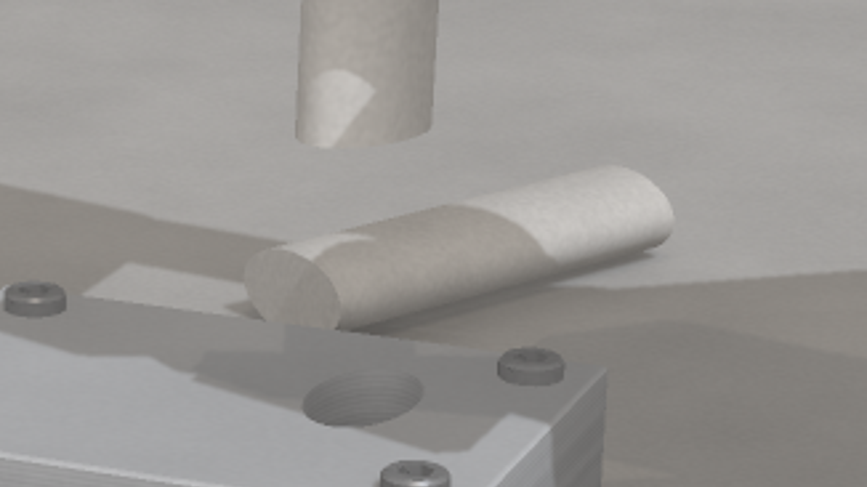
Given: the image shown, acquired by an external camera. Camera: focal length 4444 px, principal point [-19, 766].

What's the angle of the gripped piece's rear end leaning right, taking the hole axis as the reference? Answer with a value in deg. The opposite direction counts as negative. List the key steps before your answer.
Bottom at [363, 130]
10 mm back along its center line: [370, 13]
If it were straight, that would be at [367, 14]
The difference has a component of 2.0 px right
At about 11.94 px/mm, that's 2.0 / 11.94 = 0.2 mm
Its rear end leans asin(0.2 / 10) = 1° that way, so its bottom points left
Answer: 1
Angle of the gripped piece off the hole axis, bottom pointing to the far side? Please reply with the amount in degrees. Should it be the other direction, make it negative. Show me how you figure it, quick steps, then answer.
If it were straight, the gripped piece would be seen about 74° from end-on
It's seen about 77° from end-on
Its rear end leans 77 - 74 = 3° to the far side, so its bottom points to the near side
Answer: -3
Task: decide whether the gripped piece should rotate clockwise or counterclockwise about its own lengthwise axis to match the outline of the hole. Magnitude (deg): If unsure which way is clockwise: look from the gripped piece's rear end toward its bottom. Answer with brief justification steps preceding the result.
Across its bottom, its midline runs from [318, 122] to [410, 138]
Matched to the hole, that would run from [312, 124] to [415, 136]
So it's rolled about 13° clockwise
Answer: 13° counterclockwise
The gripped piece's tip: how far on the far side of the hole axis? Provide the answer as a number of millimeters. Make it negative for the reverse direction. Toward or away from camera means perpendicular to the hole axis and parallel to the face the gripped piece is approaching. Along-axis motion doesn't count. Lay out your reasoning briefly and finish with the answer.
Bottom at [363, 130], hole at [363, 398]
Gap along the axis ≈ 24.9 mm
Pushed straight in, it lands at [354, 408]
Its miss has a component of 10.6 px to the near side
Scale that way ≈ 3.8 px/mm
Offset = 10.6 / 3.8 = 2.8 mm
Answer: -2.8
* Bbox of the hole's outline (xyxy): [301, 369, 424, 427]
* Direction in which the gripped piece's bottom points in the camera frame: [-0.02, 0.93, 0.36]
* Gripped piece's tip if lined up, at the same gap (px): [373, 121]
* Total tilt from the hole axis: 3°
